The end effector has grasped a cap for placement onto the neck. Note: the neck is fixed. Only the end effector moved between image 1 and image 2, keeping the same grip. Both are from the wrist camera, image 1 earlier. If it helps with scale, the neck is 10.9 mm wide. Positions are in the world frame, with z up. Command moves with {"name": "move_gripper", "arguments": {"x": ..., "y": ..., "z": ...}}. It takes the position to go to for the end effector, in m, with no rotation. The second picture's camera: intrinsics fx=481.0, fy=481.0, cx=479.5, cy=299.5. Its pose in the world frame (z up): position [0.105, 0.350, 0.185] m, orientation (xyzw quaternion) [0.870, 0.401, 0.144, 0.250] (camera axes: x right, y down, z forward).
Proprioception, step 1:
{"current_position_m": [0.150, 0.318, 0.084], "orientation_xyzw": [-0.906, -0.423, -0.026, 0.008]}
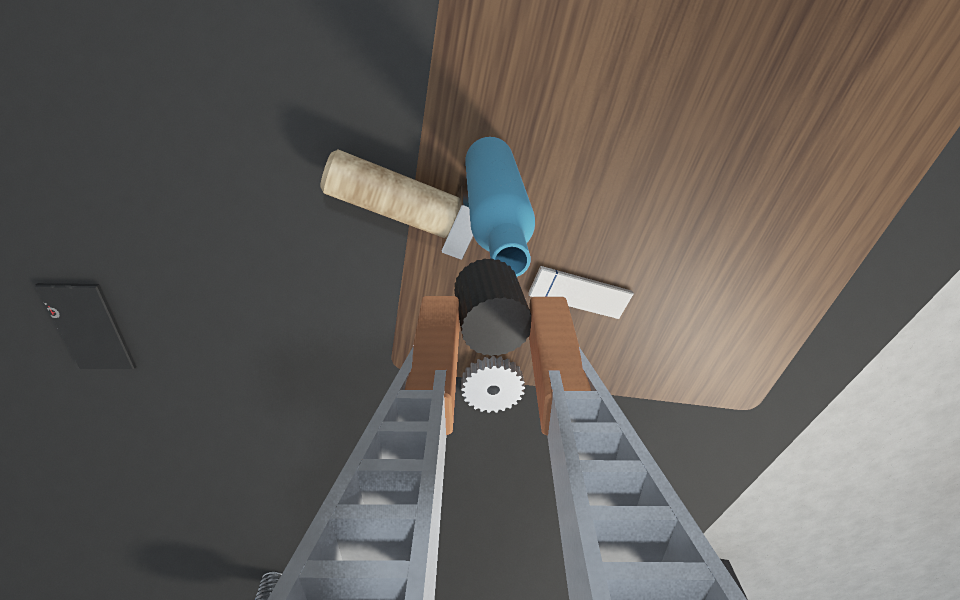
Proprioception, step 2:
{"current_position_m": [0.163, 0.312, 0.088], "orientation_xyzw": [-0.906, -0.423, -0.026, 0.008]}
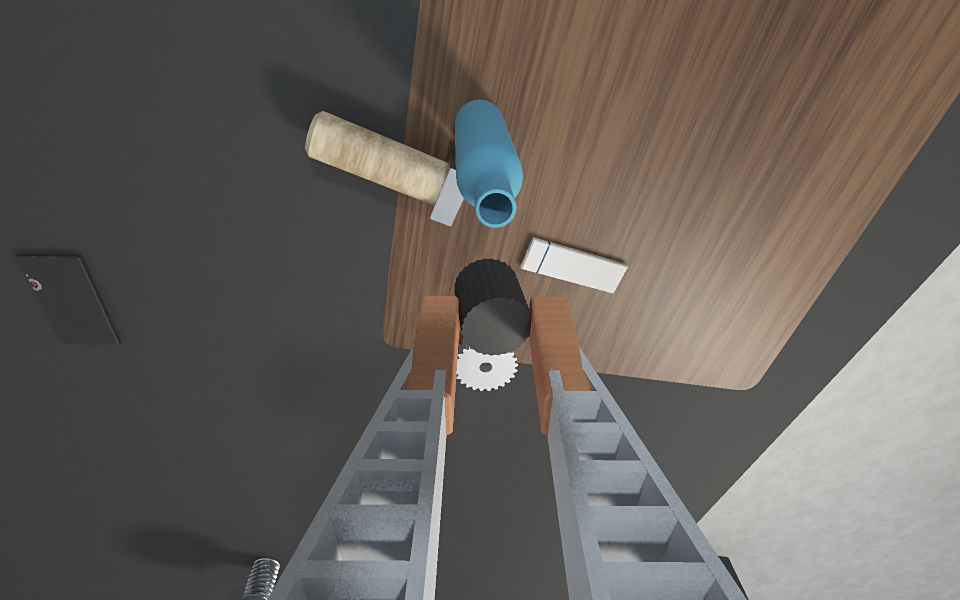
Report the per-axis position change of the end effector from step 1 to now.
[0.013, -0.006, 0.004]
